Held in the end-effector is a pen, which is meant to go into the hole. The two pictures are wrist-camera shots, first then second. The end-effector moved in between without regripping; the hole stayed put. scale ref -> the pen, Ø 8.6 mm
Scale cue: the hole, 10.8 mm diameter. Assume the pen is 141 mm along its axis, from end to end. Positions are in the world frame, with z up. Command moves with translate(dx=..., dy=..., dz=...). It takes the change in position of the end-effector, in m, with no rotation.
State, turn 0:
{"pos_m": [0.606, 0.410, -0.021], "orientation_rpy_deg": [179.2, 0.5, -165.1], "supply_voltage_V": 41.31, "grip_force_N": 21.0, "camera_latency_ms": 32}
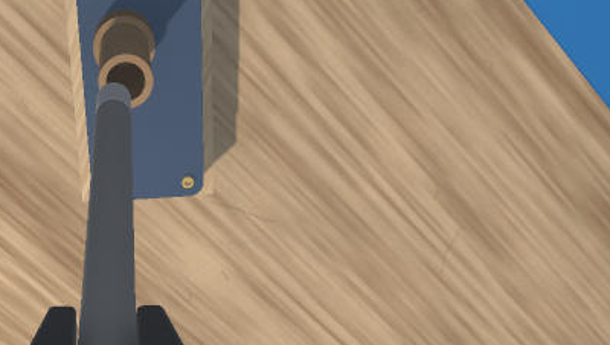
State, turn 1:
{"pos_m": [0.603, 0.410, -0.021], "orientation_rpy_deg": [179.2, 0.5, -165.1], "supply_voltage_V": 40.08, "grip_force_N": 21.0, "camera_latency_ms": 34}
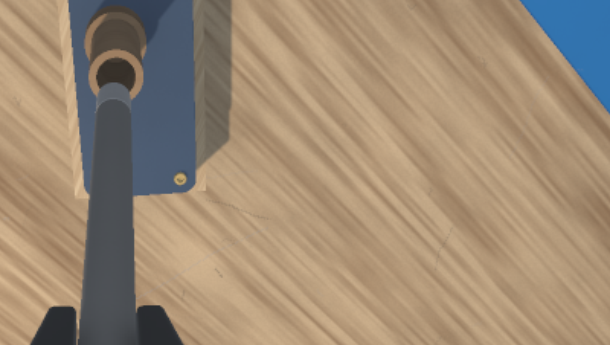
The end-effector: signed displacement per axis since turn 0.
[-0.003, 0.000, 0.000]
